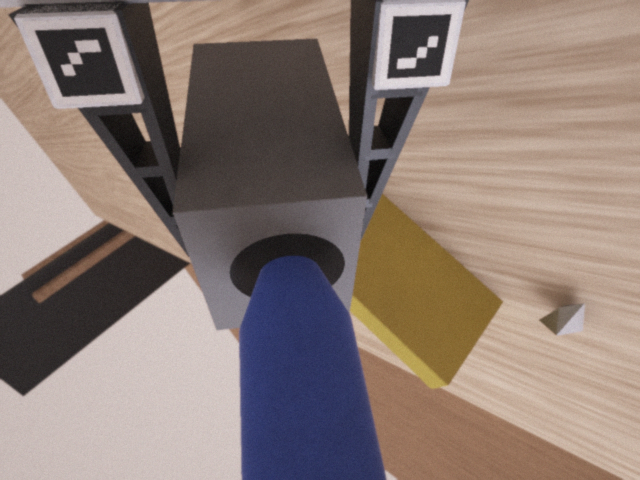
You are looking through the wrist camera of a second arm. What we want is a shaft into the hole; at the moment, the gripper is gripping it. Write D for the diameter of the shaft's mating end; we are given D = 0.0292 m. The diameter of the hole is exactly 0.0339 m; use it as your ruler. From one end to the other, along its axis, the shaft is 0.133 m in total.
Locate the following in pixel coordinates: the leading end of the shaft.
(289, 274)

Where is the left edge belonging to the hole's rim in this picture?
(230, 278)

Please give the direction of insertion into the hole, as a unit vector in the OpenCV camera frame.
[-0.14, -0.76, 0.64]

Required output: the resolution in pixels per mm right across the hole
3.4

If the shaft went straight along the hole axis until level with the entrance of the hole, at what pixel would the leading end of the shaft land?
(288, 266)

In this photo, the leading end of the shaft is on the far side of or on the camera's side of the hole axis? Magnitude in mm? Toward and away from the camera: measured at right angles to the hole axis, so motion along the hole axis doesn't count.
Camera's side, 2 mm
